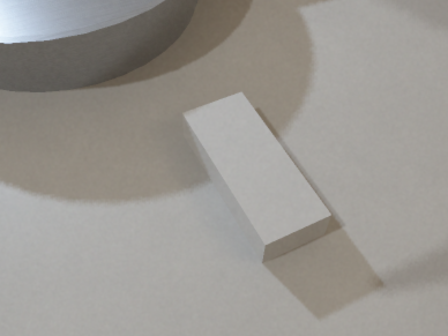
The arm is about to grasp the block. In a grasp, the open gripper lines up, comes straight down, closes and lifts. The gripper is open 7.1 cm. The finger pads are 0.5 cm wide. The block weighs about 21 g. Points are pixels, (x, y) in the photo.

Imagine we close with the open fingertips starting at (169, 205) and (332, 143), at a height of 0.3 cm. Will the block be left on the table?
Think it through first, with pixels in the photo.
Way in: clear.
The fingers overlap it by 1.1 cm from their tips.
Width at the pads: 2.5 cm
Once gripped, the pads press on it head-on.
Weight: about 21 g
Center of mass: (251, 171), 0.2 cm horizontally from the middle of where it's gripped
The pads can hold that.
Answer: No
